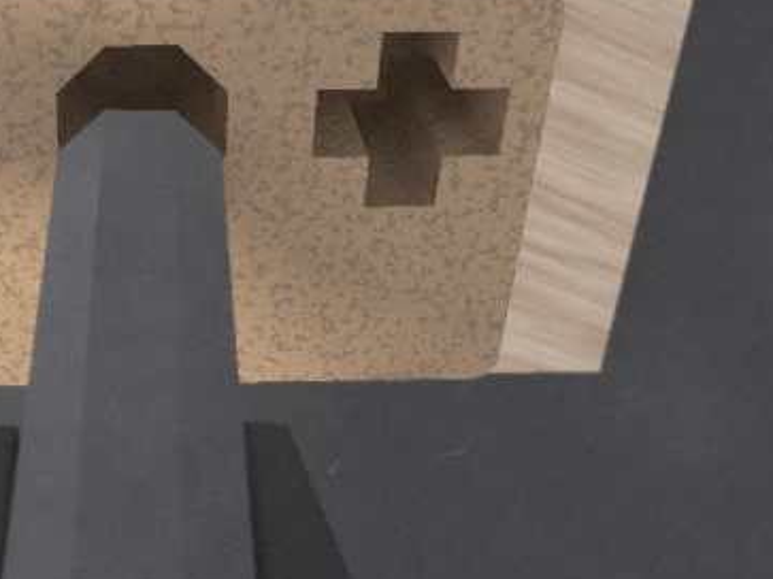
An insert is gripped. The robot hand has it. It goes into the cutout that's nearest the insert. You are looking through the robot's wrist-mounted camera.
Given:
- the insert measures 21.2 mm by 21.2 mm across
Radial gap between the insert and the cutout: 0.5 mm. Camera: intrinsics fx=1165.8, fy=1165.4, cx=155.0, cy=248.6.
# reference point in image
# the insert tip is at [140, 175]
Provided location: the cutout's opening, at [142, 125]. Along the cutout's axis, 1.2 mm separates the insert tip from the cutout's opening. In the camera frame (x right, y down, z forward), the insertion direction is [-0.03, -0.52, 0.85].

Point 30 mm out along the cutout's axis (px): [146, 243]
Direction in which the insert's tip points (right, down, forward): [0.00, -0.60, 0.80]
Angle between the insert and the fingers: 10.6°
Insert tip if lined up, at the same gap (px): [142, 129]
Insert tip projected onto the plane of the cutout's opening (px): [139, 170]

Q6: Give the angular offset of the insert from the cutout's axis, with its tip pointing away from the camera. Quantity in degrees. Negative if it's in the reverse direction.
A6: -5.7

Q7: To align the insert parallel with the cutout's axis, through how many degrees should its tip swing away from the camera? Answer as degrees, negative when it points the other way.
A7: 5.7

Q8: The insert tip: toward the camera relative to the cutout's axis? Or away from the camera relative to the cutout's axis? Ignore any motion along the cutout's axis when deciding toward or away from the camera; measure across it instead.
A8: Away

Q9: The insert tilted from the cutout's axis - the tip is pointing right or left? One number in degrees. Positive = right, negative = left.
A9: 1.8

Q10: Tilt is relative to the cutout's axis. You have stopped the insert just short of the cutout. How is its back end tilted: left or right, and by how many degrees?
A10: Left, 1.8°
